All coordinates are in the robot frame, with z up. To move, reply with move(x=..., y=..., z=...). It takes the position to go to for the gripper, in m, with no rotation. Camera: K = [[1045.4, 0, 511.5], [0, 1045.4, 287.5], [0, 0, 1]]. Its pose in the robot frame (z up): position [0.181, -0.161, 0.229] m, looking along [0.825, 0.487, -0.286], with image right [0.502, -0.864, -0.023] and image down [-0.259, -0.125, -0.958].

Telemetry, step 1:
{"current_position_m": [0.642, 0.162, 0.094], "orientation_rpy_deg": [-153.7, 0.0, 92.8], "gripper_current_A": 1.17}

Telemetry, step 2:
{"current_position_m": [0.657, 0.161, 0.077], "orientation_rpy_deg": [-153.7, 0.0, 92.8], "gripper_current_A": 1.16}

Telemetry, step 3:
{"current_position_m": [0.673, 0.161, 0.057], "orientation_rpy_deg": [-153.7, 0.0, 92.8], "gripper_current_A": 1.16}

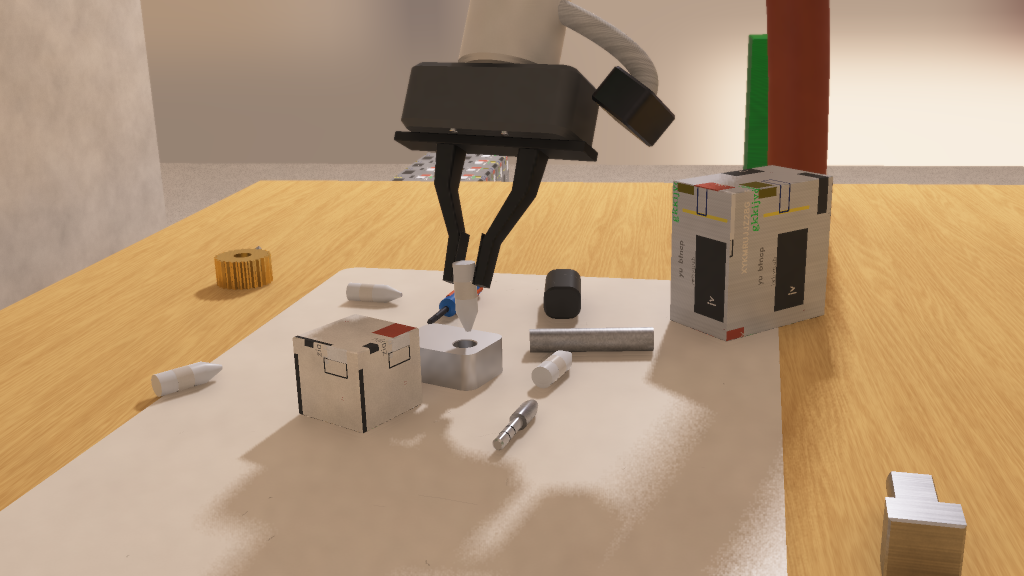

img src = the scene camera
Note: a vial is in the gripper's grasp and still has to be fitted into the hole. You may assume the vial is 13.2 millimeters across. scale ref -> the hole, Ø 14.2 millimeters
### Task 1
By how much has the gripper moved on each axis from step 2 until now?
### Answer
[0.016, 0.000, -0.020]
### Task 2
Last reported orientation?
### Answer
[-153.7, 0.0, 92.8]
